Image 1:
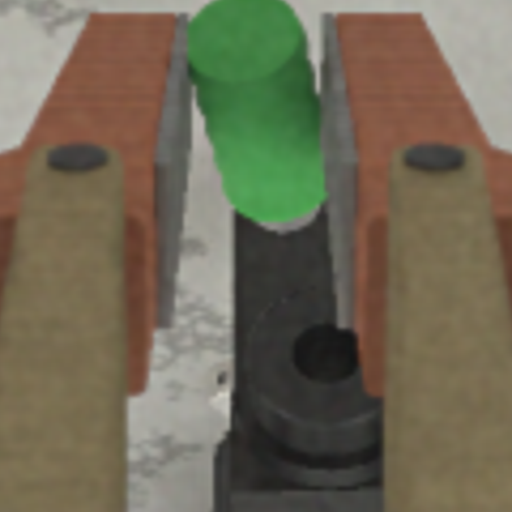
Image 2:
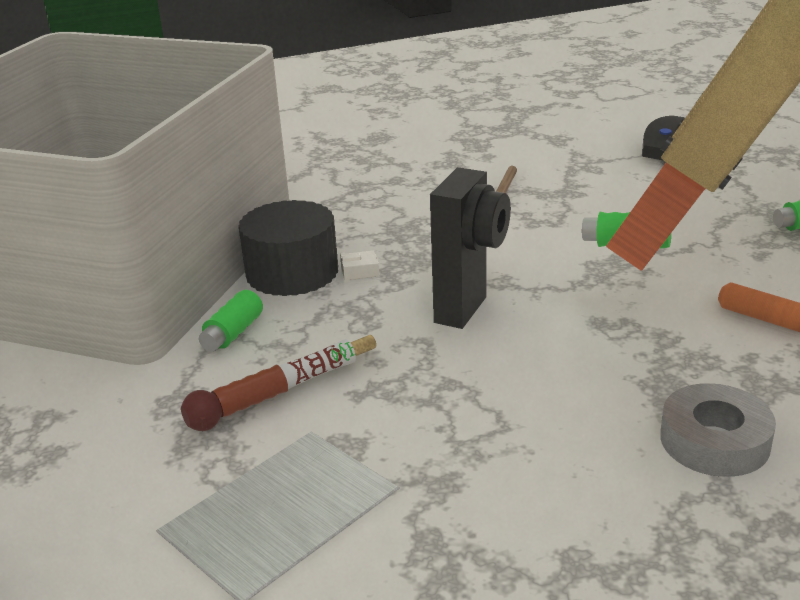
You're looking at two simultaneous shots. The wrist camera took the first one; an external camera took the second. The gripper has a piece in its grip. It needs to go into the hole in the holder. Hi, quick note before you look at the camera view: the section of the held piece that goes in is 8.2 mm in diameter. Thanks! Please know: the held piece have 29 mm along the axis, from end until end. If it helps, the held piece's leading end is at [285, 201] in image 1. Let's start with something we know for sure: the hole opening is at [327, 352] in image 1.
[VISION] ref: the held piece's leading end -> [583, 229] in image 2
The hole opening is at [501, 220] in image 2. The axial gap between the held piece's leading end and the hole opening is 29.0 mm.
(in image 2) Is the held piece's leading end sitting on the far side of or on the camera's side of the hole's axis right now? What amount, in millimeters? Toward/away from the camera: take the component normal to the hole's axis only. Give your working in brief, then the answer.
Image 2: tip at [583, 229], hole at [501, 220]
Image 1: tip at [285, 201], hole at [327, 352]
Let g be the gap along the axis, d the offset away from image 2's camera, and s the offset downward in image 2
s ≈ -2.0 mm
In image 2 it looks 28.6 mm out along the axis: 0.95 g + 0.31 d = 28.6
In image 1 it looks -4.0 mm across the axis (right is positive): -0.88 d + 0.47 s = -4.0
Solving: g = 29.0 mm, d = 3.5 mm
Answer: far side, 3.5 mm

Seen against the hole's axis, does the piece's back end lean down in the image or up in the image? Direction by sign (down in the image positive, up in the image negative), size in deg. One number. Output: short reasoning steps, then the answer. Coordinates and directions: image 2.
Tip at [583, 229]
10 mm back along its center line: [612, 229]
If it were straight, that would be at [612, 233]
The difference has a component of 4.3 px up in the image
At about 2.92 px/mm, that's 4.3 / 2.92 = 1.5 mm
Its back end leans asin(1.5 / 10) = 9° that way, so its tip points down in the image
Answer: -9

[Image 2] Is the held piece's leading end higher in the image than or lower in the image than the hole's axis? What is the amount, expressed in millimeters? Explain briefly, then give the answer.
Tip at [583, 229], hole at [501, 220]
Gap along the axis ≈ 29.0 mm
Pushed straight in, it lands at [505, 215]
Its miss has a component of 5.5 px up in the image
Scale that way ≈ 2.8 px/mm
Offset = 5.5 / 2.8 = 2.0 mm
Answer: higher, 2.0 mm
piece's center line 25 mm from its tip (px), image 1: [248, 61]
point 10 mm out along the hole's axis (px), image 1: [325, 303]
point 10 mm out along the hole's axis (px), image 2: [528, 225]
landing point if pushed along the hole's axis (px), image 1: [294, 354]

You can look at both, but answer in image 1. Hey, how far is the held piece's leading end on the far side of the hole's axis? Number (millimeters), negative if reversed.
0.0

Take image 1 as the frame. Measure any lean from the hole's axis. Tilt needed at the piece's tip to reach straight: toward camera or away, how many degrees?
Toward, 6°

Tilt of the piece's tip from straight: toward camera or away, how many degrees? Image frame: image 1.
Away, 6°
